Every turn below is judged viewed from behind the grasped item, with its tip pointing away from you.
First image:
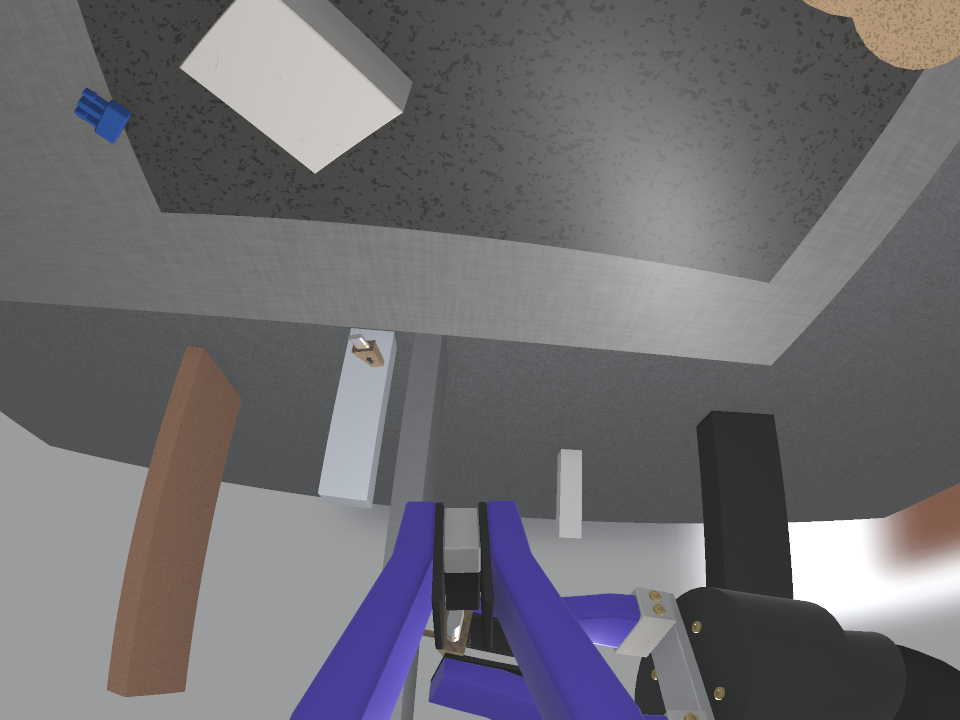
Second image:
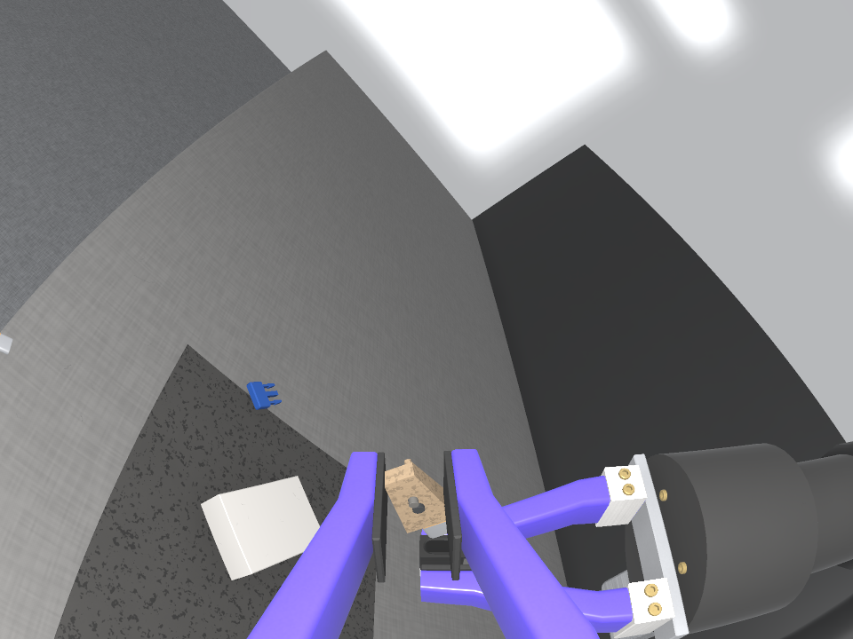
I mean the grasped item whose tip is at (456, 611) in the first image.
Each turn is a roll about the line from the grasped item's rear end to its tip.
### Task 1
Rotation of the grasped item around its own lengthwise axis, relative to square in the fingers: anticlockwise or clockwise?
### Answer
anticlockwise
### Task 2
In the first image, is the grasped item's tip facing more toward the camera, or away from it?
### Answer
toward
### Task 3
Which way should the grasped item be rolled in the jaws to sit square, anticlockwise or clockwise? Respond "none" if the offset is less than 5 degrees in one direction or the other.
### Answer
clockwise
